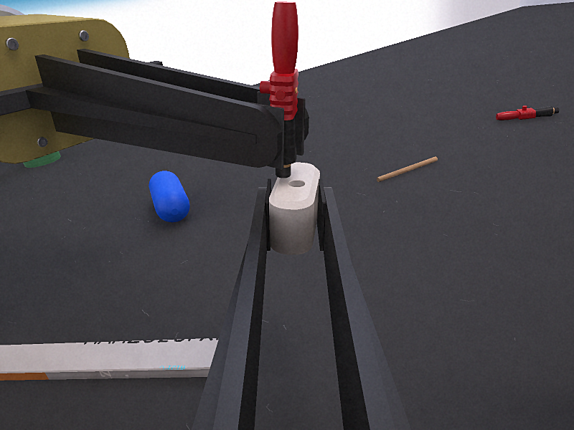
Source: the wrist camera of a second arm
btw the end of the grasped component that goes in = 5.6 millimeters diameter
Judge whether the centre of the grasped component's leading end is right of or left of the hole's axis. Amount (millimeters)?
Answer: left, 5.0 mm
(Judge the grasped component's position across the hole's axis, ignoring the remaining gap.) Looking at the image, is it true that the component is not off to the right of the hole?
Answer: Yes
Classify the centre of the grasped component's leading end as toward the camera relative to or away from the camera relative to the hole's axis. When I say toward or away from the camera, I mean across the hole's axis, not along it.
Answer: away
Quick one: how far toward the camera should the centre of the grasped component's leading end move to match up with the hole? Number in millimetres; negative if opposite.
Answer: +2.7
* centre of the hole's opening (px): (296, 183)
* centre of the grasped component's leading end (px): (283, 175)
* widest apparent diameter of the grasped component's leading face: 15 px
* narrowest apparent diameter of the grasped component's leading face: 6 px
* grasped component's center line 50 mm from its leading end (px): (284, 26)
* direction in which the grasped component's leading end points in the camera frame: [-0.02, 0.86, 0.50]
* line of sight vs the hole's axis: 65 deg
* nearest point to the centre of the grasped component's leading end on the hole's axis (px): (296, 178)
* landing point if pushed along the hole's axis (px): (283, 180)
